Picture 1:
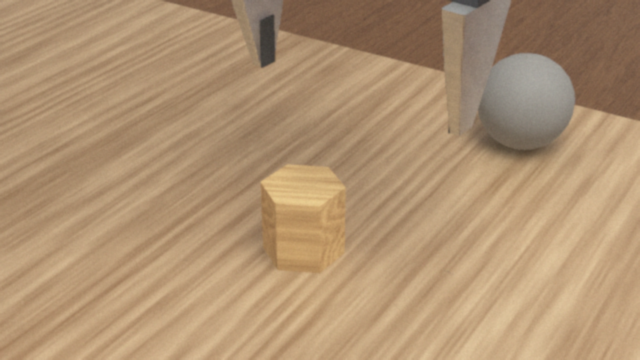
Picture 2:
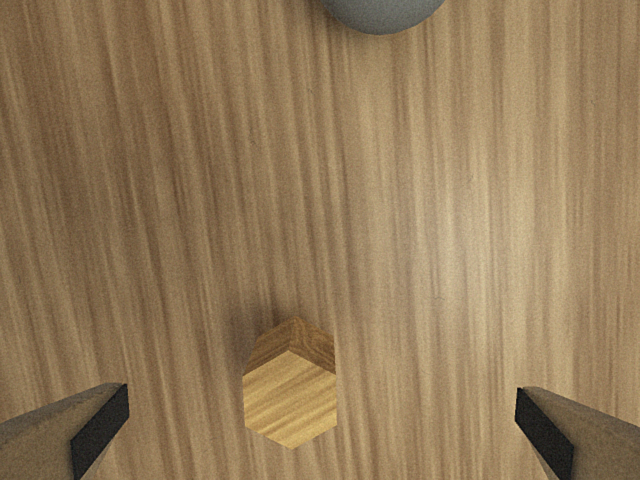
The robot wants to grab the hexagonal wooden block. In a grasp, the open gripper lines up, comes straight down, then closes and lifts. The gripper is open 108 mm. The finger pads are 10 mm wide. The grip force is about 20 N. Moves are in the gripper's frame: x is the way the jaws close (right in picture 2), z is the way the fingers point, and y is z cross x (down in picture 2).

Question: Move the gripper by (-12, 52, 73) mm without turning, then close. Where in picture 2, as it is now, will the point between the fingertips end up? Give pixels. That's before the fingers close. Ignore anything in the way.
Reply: (295, 419)

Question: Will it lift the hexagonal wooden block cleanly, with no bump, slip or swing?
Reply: No.
